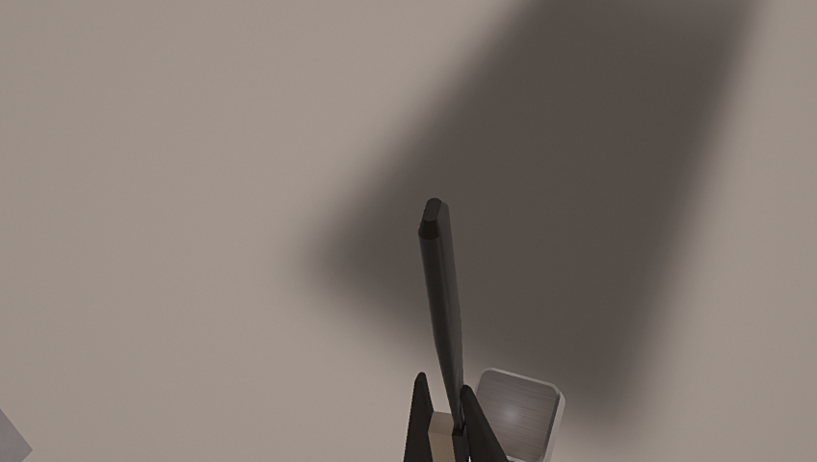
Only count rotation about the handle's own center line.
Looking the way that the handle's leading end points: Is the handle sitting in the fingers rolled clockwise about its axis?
Yes
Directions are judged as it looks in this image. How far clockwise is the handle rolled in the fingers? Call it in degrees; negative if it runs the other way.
-10
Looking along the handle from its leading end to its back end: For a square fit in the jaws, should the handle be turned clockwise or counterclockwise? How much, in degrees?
Clockwise, 10°
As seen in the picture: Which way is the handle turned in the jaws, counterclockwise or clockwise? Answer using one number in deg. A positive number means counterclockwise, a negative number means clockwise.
10
